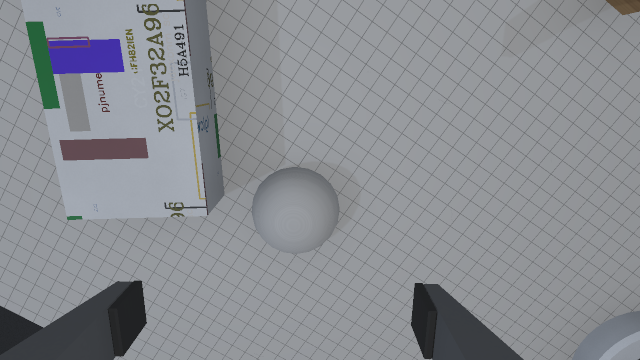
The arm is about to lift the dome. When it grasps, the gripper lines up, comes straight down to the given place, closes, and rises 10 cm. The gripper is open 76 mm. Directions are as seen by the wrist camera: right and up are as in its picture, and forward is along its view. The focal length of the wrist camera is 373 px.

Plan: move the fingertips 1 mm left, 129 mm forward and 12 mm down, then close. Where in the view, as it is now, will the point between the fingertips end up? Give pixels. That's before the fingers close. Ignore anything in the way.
[299, 255]

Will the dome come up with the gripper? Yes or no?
No
